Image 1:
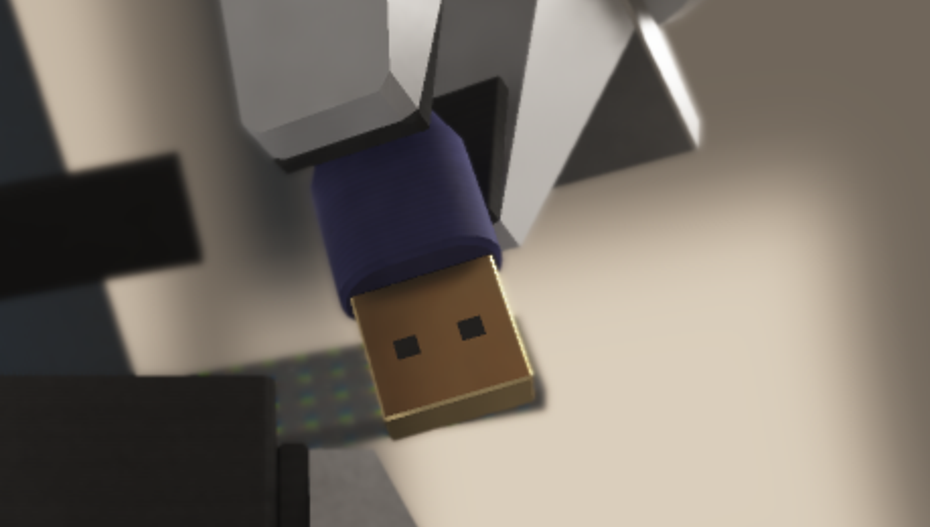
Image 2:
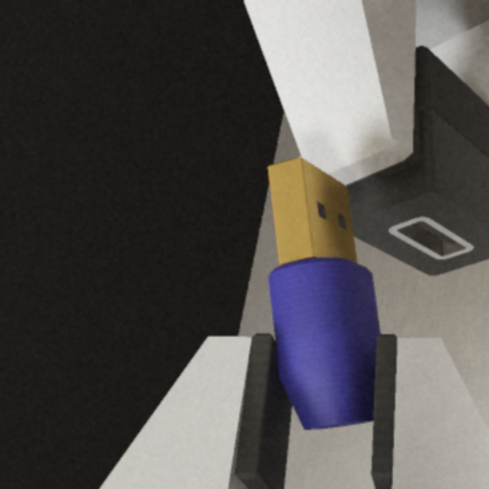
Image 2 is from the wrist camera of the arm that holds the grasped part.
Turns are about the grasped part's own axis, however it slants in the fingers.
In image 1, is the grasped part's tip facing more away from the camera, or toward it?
toward

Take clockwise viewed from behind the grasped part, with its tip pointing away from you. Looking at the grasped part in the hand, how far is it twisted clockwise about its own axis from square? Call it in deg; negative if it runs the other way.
-19

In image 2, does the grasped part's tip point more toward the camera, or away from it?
away

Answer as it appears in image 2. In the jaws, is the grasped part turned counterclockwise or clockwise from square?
counterclockwise

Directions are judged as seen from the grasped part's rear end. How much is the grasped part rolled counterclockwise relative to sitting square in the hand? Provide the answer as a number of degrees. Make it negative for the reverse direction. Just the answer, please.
19

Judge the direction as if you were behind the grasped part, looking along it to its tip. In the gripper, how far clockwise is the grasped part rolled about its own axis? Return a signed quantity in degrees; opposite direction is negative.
-19
